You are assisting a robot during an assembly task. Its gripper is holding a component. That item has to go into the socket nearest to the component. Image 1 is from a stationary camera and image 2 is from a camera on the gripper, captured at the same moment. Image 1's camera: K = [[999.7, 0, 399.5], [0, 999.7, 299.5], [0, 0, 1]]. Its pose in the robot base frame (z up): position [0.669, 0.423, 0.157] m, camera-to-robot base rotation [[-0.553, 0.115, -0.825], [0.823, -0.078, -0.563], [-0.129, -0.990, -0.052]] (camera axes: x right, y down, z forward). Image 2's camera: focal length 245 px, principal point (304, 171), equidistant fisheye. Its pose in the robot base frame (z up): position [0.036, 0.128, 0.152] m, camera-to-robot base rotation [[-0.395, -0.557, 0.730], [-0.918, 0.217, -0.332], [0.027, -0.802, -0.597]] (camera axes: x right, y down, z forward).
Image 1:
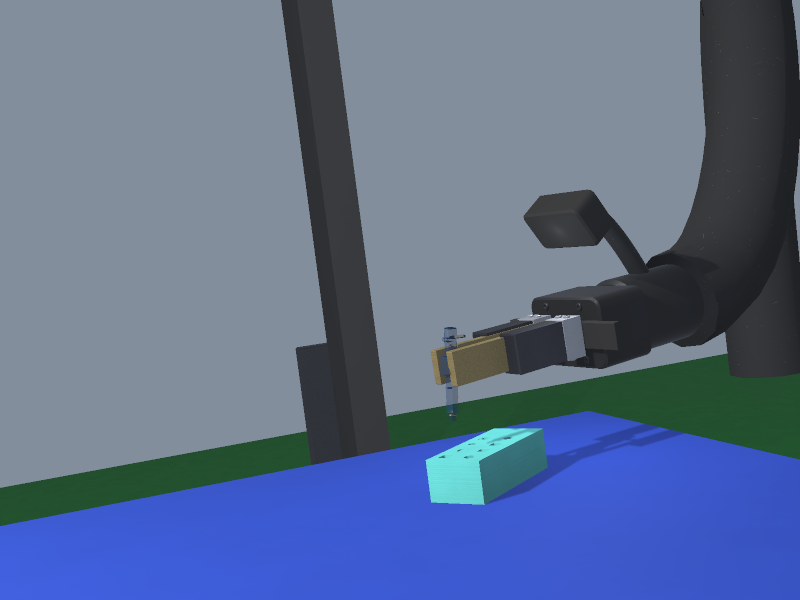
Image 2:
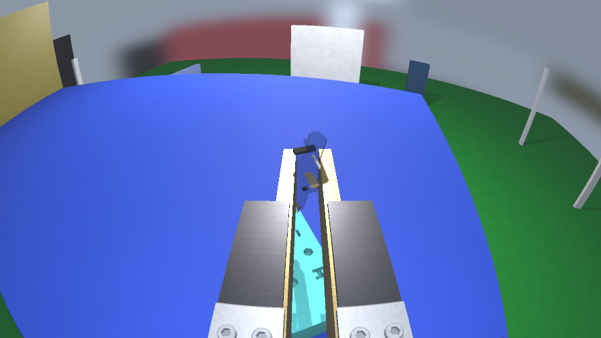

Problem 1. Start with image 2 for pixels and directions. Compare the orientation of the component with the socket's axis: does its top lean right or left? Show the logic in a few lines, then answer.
Bottom at (296, 209)
50 mm back along its center line: (313, 153)
If it were straight, that would be at (297, 138)
The difference has a component of 15.7 px right
At about 2.08 px/mm, that's 15.7 / 2.08 = 7.5 mm
Its top leans asin(7.5 / 50) = 9° that way, so its bottom points left
Answer: Right
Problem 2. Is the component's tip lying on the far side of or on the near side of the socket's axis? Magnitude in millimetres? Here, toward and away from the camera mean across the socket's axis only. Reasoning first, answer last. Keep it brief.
Image 2: bottom at (296, 209), socket at (298, 232)
Image 1: bottom at (452, 421), socket at (459, 450)
Let g be the gap along the axis, d the offset away from image 2's camera, and s the offset to the right in image 2
s ≈ -1.2 mm
In image 2 it looks 14.7 mm out along the axis: 0.63 g + 0.78 d = 14.7
In image 1 it looks 18.4 mm out along the axis: 0.98 g - 0.12 d + 0.17 s = 18.4
Solving: g = 19.4 mm, d = 3.2 mm
Answer: 3.2 mm to the far side
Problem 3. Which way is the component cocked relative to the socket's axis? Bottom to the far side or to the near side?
Far side
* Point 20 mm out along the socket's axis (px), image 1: (455, 419)
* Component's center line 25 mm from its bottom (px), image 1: (451, 382)
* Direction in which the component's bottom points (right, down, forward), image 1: [0.02, 0.98, -0.20]
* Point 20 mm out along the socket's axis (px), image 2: (298, 212)
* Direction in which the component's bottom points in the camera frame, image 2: [-0.18, 0.63, 0.75]
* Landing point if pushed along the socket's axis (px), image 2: (296, 229)
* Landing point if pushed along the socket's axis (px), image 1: (456, 451)
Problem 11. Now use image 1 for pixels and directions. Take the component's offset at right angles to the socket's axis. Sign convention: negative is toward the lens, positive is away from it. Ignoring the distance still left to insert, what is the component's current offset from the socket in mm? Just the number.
-2.8
